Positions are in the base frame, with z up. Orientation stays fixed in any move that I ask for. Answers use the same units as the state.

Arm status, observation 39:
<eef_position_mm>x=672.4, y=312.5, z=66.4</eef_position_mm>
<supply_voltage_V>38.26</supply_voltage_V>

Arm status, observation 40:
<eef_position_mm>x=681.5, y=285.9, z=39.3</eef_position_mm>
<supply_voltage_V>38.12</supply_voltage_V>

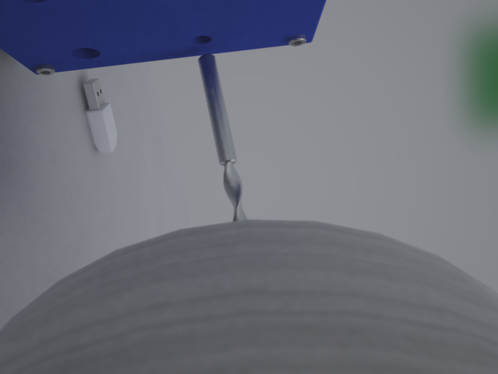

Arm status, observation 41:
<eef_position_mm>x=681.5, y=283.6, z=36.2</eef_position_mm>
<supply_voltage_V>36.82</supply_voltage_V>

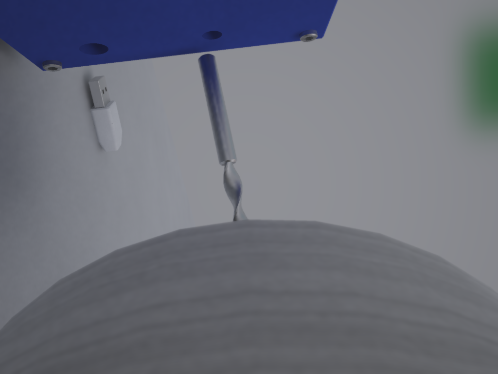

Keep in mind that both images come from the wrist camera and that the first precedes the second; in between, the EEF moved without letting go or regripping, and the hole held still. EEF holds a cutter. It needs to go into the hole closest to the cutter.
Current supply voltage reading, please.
36.82 V
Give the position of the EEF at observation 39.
x=672.4, y=312.5, z=66.4
